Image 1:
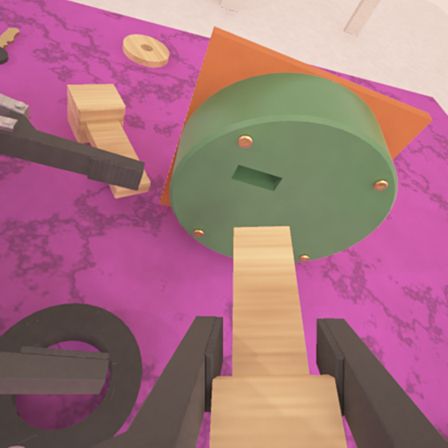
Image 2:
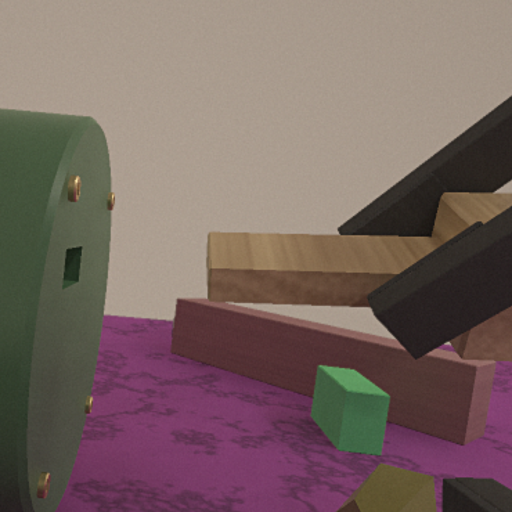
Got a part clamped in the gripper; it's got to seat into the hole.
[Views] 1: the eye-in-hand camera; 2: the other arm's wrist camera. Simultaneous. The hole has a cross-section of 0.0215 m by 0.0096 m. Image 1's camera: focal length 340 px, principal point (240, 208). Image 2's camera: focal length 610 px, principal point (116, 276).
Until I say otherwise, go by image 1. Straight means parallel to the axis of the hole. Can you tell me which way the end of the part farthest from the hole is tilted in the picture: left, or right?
Right

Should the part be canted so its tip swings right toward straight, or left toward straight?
Right

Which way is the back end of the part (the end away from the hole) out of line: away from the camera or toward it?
Toward it

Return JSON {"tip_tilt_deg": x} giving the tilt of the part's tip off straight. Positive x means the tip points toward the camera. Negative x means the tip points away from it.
{"tip_tilt_deg": -5}

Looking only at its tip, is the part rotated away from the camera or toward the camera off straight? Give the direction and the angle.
Away from the camera, 5°

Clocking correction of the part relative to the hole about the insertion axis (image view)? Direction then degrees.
CW 23 deg

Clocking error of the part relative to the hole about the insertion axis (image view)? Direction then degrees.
CCW 23 deg

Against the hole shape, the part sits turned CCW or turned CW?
CCW

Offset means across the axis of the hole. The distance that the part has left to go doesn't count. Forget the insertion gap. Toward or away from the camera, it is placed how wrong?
Too much toward the camera

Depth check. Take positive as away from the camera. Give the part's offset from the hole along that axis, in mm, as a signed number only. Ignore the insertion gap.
-3.9

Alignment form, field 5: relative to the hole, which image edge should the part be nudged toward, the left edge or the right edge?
Left edge
